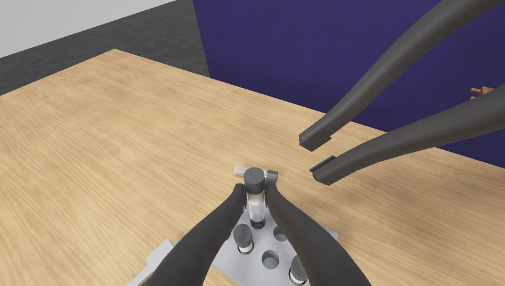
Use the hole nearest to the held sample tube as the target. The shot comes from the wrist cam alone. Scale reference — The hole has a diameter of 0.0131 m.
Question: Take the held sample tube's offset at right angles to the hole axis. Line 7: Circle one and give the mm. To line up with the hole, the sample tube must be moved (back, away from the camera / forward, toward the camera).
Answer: Back, away from the camera, 3.9 mm
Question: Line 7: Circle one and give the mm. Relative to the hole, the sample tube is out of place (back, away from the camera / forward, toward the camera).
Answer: Forward, toward the camera, 3.9 mm
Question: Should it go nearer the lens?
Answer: No
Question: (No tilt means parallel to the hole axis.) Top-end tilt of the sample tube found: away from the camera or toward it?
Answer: The top end is tilted 5° away from the camera.
